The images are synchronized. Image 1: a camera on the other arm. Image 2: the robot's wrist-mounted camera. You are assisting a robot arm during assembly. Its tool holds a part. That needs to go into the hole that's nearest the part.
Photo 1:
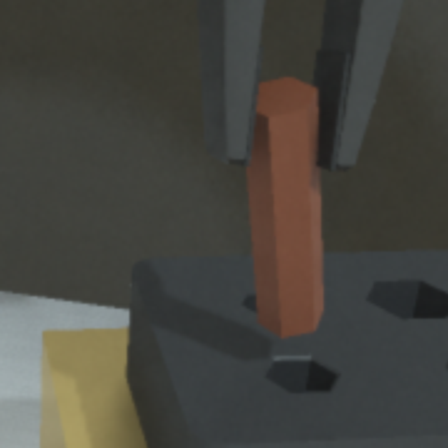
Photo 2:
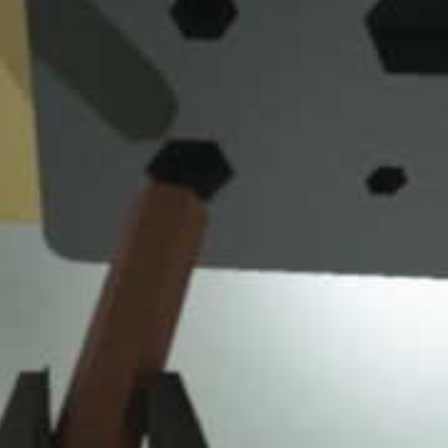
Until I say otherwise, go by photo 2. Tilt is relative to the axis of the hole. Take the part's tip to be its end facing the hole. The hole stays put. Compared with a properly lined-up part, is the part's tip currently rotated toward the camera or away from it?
The tip is rotated 10° toward the camera.
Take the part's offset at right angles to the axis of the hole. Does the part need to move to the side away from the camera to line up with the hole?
Yes
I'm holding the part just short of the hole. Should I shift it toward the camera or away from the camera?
I should shift it away from the camera.
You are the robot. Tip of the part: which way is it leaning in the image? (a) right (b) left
a
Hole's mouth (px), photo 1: (301, 373)
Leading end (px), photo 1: (290, 316)
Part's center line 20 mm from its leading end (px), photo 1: (285, 221)
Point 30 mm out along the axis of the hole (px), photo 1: (325, 213)
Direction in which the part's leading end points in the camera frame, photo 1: [0.17, 0.70, 0.69]
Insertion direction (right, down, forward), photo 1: [-0.02, 0.84, 0.54]
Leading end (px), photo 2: (170, 207)
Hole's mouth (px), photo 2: (189, 172)
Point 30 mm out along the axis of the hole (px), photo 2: (186, 324)
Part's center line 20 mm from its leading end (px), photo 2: (133, 325)
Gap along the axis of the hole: 10 mm
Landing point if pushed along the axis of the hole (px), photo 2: (172, 160)
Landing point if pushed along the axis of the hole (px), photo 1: (283, 368)
